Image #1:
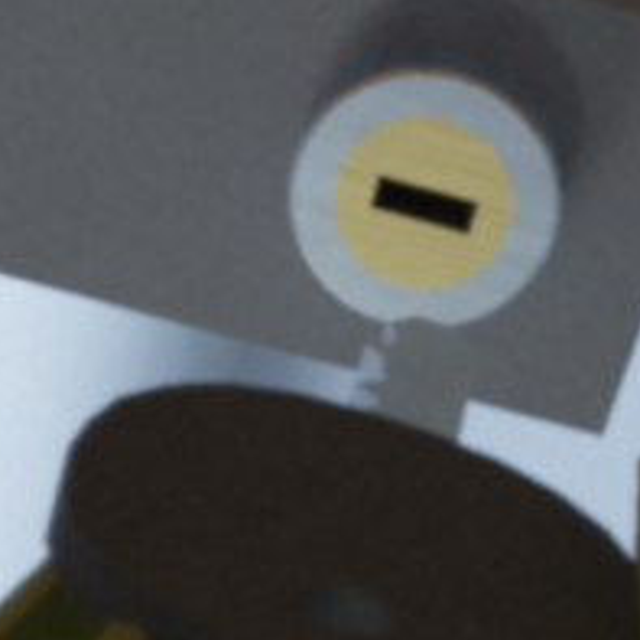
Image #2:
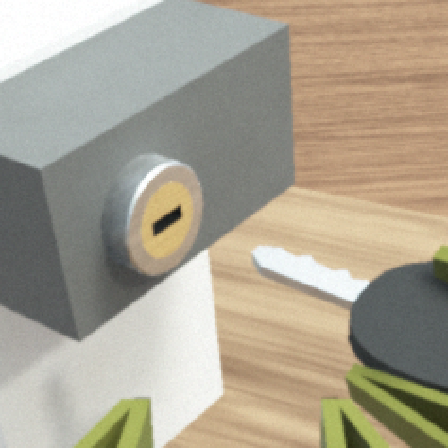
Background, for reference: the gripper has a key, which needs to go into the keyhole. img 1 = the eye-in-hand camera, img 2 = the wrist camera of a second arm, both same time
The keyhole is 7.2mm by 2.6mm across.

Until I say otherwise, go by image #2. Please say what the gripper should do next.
Tilt the key's tail end 7° toward the camera, pivoting on its tip. Shift the key 1.4 mm away from the camera. Then push it straight in.

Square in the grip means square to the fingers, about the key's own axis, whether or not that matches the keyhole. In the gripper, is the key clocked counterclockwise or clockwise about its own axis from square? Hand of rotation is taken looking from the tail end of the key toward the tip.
clockwise

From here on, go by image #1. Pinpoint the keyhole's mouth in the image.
(424, 204)

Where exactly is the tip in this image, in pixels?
(427, 333)

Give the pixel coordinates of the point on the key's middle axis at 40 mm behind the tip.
(337, 629)

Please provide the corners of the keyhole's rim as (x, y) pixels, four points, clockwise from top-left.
(378, 173), (479, 201), (469, 235), (369, 207)

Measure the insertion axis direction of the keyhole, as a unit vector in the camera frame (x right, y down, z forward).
[0.00, -0.51, 0.86]

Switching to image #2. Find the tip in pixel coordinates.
(255, 254)

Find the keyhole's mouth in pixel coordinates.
(167, 220)

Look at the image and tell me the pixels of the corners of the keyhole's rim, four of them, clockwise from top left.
(151, 223), (180, 203), (182, 217), (153, 237)

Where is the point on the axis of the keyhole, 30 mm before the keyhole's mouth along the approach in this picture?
(318, 278)

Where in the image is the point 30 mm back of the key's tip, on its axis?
(433, 322)

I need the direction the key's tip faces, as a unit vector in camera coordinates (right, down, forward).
[-0.85, -0.39, 0.34]

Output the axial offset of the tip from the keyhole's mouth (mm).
19.0 mm

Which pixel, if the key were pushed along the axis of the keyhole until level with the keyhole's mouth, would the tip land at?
(162, 218)

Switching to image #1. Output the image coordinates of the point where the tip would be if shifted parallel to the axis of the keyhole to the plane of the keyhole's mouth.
(435, 220)
